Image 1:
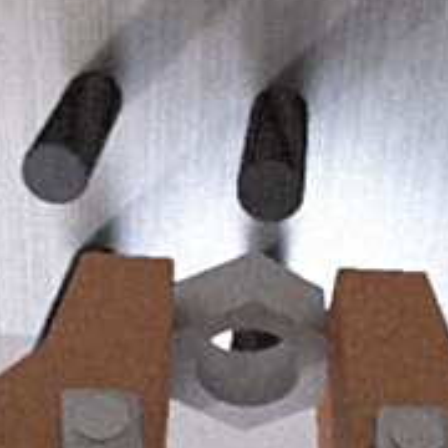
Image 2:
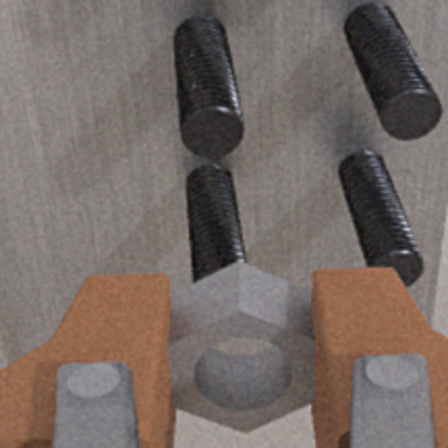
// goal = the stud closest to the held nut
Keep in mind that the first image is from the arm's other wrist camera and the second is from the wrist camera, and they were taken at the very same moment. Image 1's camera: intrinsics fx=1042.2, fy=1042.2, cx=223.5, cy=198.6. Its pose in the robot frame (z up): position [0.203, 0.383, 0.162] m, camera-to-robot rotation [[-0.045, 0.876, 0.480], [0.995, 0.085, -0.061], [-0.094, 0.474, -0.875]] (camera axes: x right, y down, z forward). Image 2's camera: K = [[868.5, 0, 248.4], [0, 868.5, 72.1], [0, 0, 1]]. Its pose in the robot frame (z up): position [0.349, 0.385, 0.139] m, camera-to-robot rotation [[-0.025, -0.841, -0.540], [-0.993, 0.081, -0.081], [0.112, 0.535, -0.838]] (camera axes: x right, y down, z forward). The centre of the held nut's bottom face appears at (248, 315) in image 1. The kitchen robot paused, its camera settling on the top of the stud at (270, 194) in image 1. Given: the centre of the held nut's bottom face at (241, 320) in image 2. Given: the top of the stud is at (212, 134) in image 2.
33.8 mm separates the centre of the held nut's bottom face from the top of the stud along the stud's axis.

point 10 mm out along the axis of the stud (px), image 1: (265, 229)
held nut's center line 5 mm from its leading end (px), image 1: (248, 346)
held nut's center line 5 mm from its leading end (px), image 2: (242, 351)
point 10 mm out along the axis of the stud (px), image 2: (218, 176)
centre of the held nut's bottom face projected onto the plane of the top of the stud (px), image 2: (218, 148)
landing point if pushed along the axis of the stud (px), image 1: (266, 175)
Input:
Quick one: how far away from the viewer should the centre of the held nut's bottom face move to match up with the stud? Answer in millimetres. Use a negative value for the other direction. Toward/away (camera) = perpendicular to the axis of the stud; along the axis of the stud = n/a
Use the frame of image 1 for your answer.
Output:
3
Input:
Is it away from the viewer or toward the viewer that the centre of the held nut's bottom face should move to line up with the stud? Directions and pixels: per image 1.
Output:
away
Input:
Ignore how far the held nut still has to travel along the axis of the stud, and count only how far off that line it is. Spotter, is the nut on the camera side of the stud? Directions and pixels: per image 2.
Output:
No
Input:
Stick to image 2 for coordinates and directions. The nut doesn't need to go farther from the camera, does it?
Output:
No, it doesn't.
